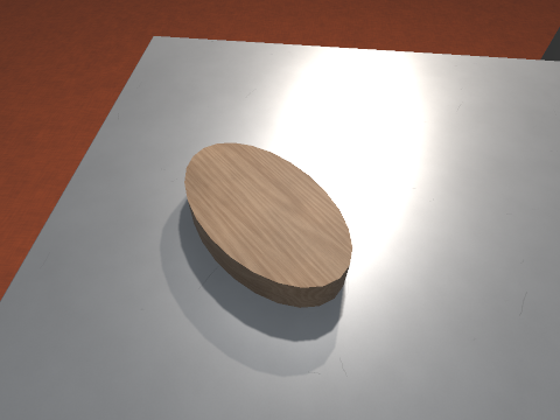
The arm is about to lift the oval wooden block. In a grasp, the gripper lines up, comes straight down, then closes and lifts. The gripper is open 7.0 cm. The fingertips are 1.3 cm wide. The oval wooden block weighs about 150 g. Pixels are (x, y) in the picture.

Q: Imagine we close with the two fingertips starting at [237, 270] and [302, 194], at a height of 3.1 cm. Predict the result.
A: The fingers miss it, and close on air.
